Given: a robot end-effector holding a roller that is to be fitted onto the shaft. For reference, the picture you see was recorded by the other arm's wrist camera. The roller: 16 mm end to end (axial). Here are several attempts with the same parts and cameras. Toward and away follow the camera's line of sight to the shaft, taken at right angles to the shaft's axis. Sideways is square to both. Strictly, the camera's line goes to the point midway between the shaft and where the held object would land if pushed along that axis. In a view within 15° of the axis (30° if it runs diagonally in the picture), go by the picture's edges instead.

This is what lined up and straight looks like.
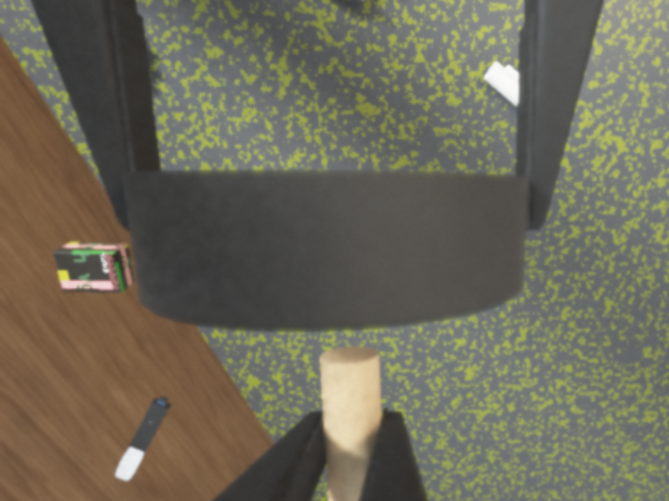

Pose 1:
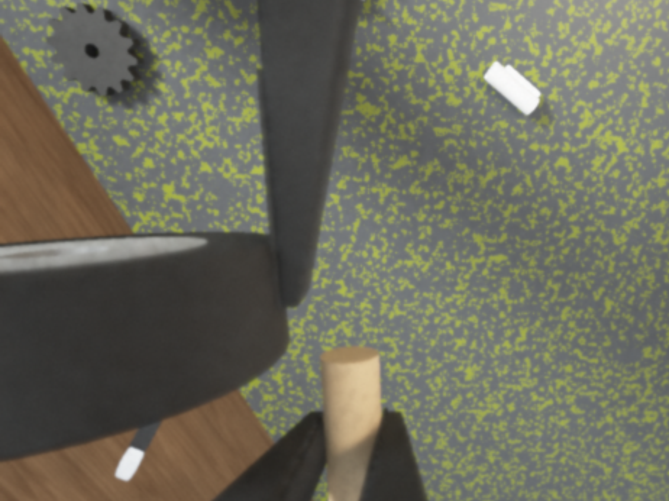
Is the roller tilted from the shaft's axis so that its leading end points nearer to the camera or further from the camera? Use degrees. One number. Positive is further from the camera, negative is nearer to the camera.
0
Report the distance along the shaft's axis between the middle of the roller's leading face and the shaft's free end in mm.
1.2 mm

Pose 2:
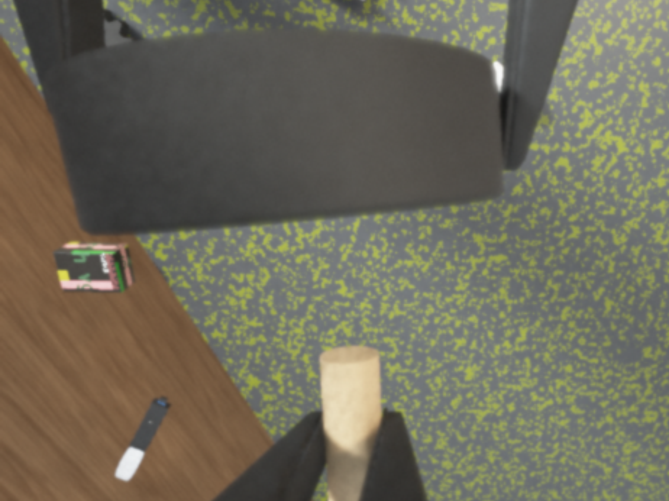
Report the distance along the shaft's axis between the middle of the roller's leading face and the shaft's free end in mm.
21.7 mm
